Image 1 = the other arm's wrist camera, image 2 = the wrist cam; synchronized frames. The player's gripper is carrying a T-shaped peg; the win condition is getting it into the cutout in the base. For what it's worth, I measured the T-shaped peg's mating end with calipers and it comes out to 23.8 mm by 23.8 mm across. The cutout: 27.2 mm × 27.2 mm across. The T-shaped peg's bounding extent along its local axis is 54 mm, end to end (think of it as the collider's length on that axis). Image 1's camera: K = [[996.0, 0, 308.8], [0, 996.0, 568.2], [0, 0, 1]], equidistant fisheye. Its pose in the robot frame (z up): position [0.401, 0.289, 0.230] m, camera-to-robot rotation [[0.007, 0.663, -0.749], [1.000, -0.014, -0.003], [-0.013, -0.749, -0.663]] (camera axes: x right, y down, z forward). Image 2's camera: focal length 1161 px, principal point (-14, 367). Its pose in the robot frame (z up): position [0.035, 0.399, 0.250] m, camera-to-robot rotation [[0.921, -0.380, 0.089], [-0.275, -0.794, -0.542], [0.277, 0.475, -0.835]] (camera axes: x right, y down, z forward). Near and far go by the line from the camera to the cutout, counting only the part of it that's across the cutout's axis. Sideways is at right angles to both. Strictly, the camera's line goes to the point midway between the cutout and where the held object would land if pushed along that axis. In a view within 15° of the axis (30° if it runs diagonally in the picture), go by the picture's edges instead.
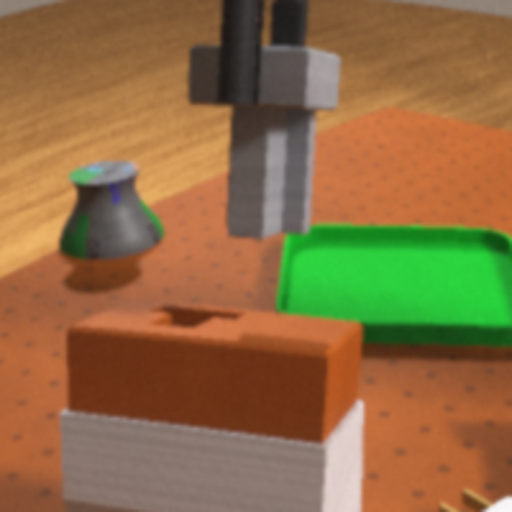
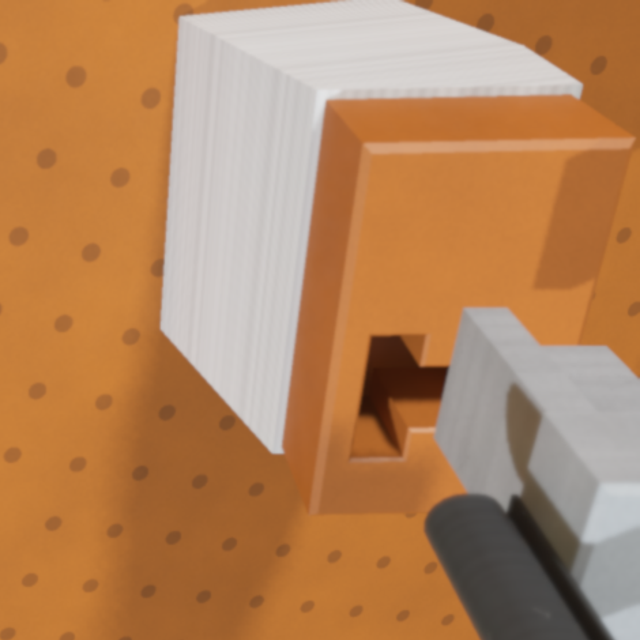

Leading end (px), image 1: (258, 233)
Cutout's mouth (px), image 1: (187, 317)
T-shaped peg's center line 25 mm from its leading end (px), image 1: (262, 148)
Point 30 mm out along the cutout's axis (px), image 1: (190, 219)
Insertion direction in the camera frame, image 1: [-0.06, 0.90, 0.44]
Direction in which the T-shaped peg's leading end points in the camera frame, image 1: [-0.06, 0.89, 0.44]
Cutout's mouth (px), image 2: (433, 399)
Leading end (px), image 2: (521, 373)
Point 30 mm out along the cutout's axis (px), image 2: (494, 493)
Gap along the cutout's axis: 27.3 mm
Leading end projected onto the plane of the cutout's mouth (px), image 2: (461, 296)
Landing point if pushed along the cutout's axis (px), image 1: (254, 324)
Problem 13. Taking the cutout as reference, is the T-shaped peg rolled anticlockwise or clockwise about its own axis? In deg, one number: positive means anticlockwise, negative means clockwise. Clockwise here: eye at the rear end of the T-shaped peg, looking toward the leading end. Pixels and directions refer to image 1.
-1.2
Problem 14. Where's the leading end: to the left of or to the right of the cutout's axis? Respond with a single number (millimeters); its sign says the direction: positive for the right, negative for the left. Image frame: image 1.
20.0
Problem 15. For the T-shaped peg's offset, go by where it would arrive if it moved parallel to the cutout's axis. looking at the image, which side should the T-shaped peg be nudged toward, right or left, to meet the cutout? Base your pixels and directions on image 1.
left
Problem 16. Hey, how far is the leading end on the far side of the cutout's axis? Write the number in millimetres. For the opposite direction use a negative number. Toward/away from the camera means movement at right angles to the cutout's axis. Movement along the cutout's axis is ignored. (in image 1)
-8.1
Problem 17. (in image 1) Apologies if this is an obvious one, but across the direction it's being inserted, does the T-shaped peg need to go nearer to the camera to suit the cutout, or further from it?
further
